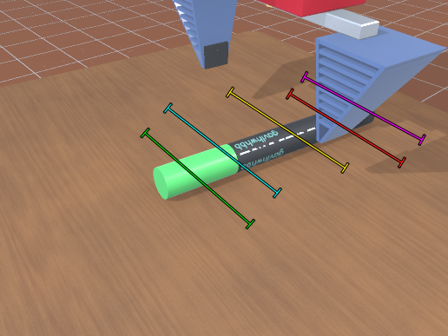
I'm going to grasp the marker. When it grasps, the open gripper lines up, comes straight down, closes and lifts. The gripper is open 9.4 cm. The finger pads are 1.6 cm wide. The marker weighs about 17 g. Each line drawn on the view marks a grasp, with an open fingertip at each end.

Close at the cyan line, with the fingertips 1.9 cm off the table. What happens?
The fingers miss it, and close on air.
